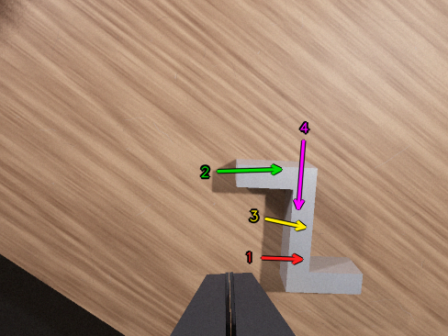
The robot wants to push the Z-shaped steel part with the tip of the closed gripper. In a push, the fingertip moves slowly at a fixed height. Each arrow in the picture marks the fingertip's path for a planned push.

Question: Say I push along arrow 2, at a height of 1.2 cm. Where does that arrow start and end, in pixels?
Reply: From [218, 171] to [280, 169]

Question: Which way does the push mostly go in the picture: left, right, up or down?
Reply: right

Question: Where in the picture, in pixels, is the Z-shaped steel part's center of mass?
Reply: [297, 224]

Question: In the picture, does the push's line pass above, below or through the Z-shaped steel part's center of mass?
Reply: Above it

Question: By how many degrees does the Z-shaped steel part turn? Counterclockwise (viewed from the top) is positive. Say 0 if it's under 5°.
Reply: -25
